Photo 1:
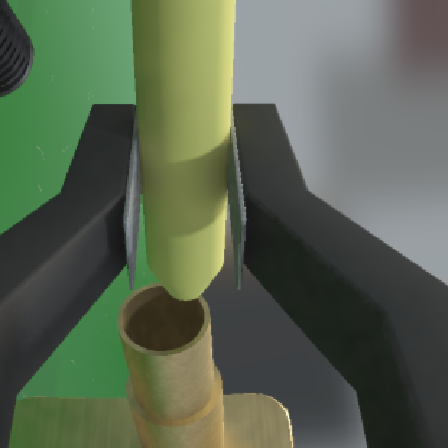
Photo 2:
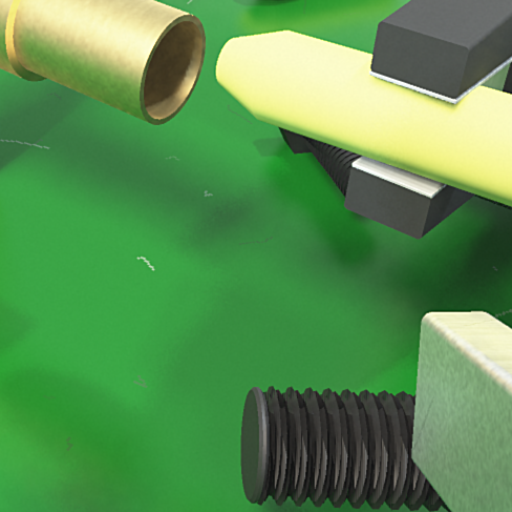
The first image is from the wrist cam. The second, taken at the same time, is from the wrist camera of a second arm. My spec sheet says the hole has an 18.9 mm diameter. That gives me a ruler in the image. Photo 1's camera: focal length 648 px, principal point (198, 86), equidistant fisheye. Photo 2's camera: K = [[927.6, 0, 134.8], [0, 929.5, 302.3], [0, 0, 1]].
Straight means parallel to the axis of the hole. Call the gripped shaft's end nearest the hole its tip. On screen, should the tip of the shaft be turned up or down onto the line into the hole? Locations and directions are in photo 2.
up
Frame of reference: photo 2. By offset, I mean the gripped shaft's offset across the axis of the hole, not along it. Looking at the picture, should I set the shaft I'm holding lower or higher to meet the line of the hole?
lower
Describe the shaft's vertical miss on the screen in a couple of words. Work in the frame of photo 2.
Too far up
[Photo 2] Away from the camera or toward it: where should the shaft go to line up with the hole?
Away from it
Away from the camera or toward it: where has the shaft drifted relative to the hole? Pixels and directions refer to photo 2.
Toward it
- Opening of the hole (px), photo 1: (163, 317)
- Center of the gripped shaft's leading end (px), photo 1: (185, 284)
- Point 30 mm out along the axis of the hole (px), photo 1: (149, 226)
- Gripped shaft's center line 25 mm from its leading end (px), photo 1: (184, 202)
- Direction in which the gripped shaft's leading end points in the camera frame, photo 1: [-0.01, 0.83, 0.56]
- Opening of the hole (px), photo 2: (173, 71)
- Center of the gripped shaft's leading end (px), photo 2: (228, 62)
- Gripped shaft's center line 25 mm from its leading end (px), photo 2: (356, 102)
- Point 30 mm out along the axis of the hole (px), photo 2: (313, 127)
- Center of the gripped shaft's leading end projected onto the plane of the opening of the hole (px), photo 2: (176, 41)
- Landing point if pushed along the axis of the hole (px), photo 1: (188, 316)
